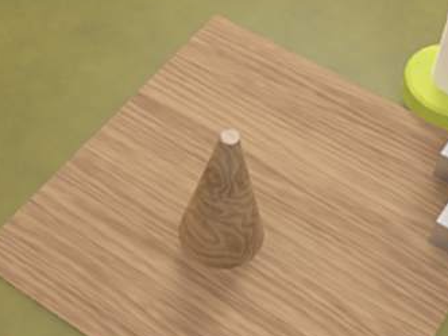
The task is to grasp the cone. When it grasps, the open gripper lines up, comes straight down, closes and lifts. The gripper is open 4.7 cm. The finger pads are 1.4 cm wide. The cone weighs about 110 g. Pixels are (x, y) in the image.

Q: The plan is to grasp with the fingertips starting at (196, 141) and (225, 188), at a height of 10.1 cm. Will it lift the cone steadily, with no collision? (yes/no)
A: no
